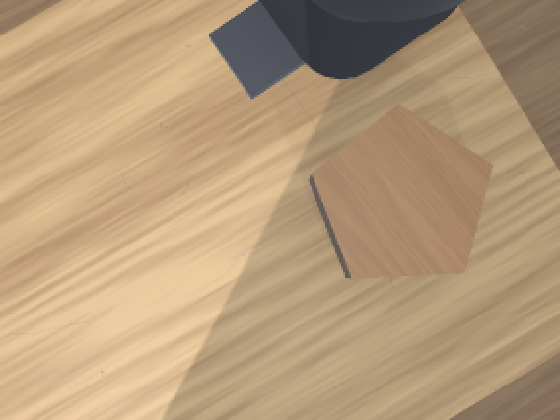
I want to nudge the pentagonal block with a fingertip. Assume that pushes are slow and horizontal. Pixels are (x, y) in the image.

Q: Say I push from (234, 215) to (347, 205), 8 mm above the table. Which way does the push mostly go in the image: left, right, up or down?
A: right

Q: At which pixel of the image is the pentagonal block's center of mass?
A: (398, 201)

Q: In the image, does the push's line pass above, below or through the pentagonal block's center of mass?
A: Through it

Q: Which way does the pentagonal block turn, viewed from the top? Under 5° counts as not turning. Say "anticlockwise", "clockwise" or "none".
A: none
